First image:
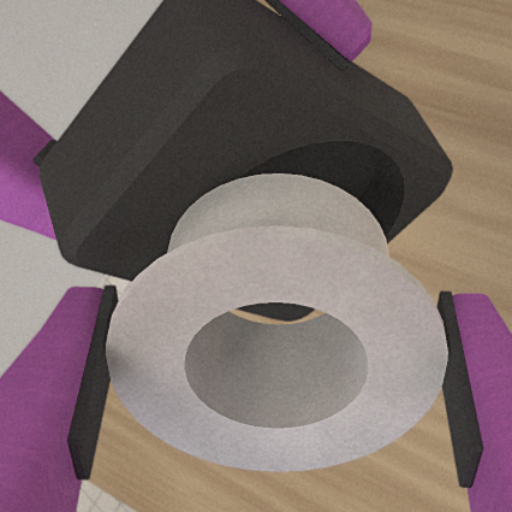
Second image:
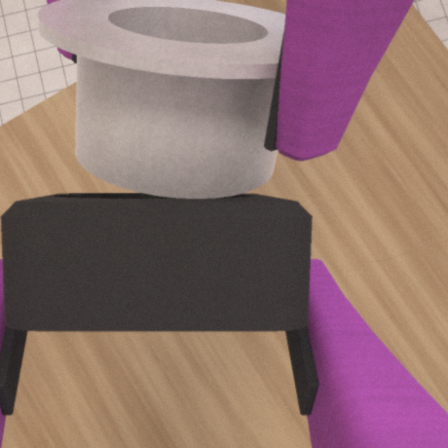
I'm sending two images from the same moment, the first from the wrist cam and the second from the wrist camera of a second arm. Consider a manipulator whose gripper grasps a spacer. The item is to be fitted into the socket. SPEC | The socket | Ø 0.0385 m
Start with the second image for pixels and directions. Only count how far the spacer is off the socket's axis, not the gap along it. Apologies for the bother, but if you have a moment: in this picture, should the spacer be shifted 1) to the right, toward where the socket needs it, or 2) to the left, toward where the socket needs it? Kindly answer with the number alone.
2
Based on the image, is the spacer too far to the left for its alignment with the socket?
No
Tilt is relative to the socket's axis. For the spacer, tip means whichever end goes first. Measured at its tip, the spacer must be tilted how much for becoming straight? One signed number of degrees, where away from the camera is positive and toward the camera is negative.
-23°
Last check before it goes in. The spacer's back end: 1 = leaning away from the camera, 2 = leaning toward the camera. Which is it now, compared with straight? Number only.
2
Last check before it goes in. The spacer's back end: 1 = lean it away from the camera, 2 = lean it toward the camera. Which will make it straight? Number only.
1
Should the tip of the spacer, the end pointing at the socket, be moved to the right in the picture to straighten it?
Yes
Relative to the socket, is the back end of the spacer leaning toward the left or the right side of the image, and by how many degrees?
Toward the right side, 5 degrees
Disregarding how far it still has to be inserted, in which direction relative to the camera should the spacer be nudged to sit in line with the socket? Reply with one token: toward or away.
away
